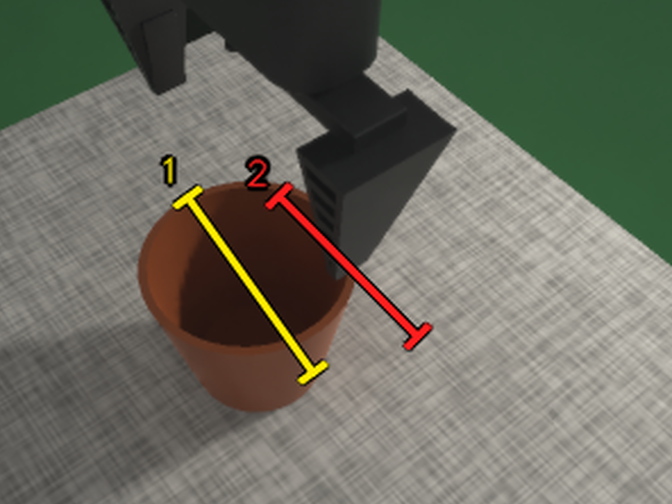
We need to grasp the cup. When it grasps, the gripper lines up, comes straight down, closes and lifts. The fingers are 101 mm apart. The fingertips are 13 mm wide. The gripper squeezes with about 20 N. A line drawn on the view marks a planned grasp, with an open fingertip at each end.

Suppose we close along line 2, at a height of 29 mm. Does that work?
No
